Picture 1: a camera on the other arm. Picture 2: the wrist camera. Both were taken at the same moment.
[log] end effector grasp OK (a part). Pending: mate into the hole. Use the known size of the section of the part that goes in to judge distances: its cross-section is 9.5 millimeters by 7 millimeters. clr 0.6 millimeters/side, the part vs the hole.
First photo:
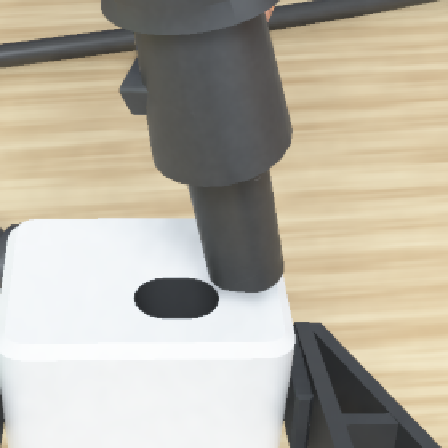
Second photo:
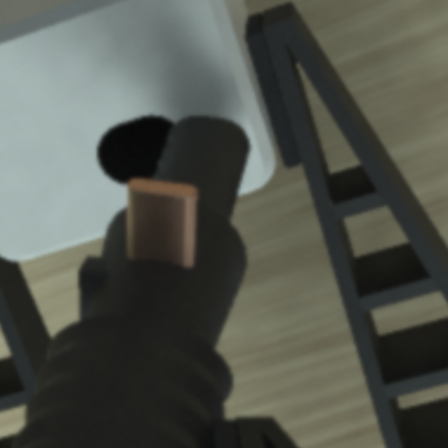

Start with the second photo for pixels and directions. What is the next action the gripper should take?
Swing the part's rear end 10 deg right and 10 deg toward the camera, pivoting on its tip. Twist it 21 deg counterclockwise, as seen from its rear end. Move the part 7.9 mm left and 3.4 mm away from the camera. Then push it straight in.
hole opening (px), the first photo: [176, 297]
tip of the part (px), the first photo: [246, 272]
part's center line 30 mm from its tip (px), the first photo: [206, 62]
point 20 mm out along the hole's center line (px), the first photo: [181, 158]
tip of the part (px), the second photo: [210, 141]
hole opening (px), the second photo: [141, 151]
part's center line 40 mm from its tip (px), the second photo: [134, 386]
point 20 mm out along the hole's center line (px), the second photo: [134, 236]
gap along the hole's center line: 3.7 mm
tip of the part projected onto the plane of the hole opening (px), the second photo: [210, 126]
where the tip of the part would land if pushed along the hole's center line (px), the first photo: [244, 296]
